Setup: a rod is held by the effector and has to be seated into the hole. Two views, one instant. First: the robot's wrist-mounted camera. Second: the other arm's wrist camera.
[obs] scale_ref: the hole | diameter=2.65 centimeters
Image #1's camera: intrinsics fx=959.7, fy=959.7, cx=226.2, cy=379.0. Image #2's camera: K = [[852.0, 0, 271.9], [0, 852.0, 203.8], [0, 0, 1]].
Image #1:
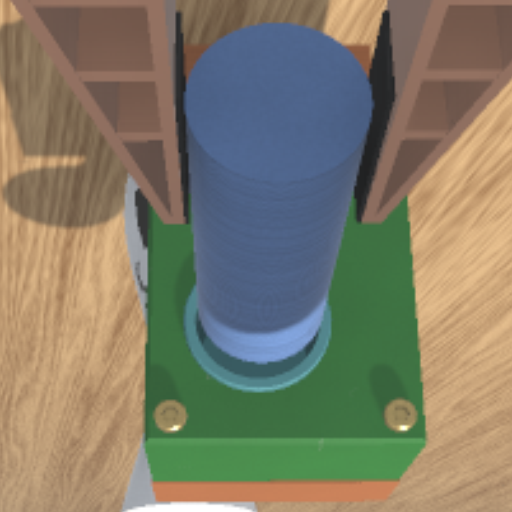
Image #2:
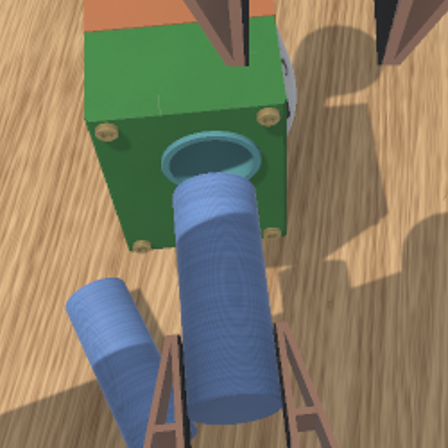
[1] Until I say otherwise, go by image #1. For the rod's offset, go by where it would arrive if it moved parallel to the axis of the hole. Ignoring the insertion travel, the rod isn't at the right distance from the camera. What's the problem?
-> It's too close to the camera.
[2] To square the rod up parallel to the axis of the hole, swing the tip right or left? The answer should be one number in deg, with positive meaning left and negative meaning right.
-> 1
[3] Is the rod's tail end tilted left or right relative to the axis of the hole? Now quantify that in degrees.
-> left, 1°
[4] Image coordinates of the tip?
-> (260, 303)
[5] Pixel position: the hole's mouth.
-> (257, 319)
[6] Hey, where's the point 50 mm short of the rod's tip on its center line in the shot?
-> (272, 167)
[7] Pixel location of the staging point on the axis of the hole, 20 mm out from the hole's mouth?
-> (262, 278)
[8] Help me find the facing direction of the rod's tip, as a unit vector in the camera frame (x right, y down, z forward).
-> [0.00, 0.33, 0.94]
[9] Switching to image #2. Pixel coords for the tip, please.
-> (214, 195)
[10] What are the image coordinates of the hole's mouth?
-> (211, 164)
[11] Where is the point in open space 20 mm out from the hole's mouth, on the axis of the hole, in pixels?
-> (216, 220)
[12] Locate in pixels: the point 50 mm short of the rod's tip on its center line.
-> (229, 350)
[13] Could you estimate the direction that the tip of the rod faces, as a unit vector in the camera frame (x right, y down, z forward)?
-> [-0.12, -0.85, 0.51]
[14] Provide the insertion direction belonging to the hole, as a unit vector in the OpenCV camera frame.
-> [-0.11, -0.85, 0.51]
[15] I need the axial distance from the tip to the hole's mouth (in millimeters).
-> 12 mm
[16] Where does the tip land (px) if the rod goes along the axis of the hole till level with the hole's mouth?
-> (211, 161)
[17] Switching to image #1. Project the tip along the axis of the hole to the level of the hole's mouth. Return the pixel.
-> (258, 327)
